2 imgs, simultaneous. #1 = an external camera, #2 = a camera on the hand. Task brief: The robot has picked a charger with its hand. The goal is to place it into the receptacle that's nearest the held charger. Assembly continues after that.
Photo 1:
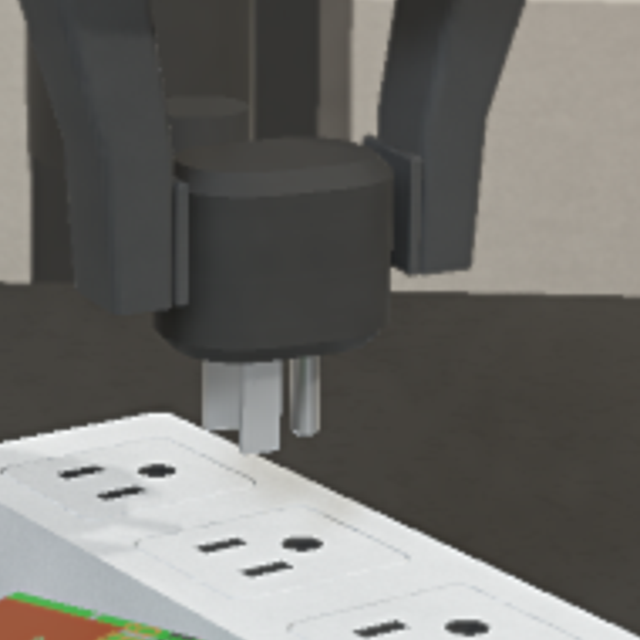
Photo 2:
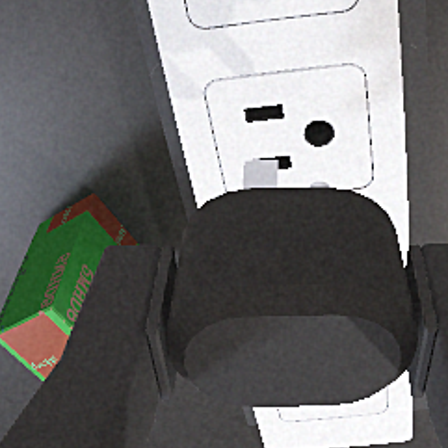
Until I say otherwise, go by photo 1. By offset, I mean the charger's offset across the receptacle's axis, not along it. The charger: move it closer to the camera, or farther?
Farther
